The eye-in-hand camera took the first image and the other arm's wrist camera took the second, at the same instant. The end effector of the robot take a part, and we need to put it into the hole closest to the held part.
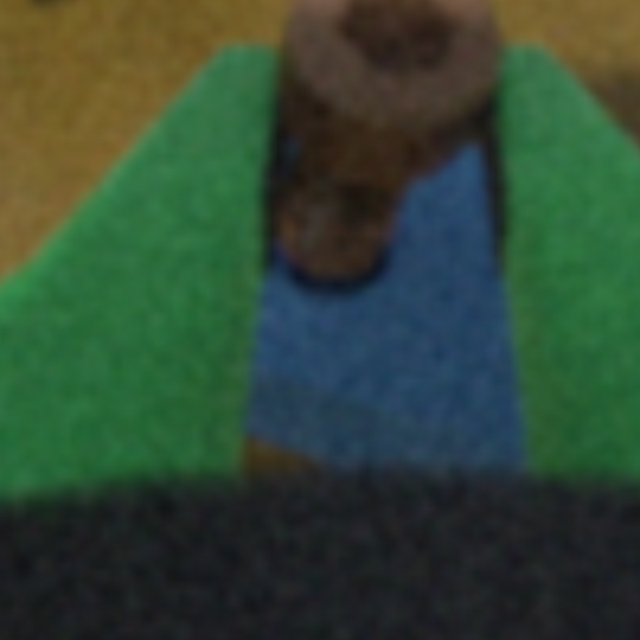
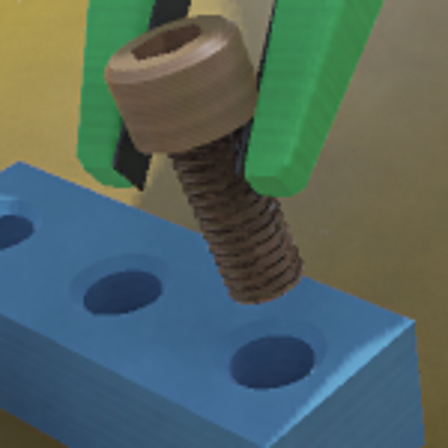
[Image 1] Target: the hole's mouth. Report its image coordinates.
(333, 238)
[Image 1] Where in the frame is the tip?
(330, 228)
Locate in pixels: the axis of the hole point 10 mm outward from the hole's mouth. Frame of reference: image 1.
(325, 194)
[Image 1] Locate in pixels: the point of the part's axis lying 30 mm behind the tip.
(382, 76)
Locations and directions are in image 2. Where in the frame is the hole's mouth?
(270, 351)
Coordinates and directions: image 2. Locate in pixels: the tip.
(267, 282)
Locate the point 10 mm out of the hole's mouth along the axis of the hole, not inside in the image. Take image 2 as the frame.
(260, 297)
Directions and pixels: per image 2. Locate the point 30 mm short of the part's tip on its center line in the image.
(190, 97)
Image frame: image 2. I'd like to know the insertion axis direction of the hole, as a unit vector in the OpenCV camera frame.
[0.08, 0.79, 0.61]
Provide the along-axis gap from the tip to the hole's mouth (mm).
9.7 mm
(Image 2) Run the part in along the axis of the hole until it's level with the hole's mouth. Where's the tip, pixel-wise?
(276, 335)
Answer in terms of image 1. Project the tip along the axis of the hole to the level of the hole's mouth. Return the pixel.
(338, 269)
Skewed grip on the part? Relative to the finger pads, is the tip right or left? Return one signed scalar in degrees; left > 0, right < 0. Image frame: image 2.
-10
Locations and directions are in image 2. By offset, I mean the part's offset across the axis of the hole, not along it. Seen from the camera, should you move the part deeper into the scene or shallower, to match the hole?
Shallower
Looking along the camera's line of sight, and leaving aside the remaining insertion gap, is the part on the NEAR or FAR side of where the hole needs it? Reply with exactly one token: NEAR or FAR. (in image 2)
FAR
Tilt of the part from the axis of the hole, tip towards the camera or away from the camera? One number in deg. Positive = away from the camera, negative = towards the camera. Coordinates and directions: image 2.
-7
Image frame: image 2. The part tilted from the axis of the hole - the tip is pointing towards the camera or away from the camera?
towards
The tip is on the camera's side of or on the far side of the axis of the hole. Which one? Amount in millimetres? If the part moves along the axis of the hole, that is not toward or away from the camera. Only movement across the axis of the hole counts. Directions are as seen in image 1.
camera's side, 3.9 mm
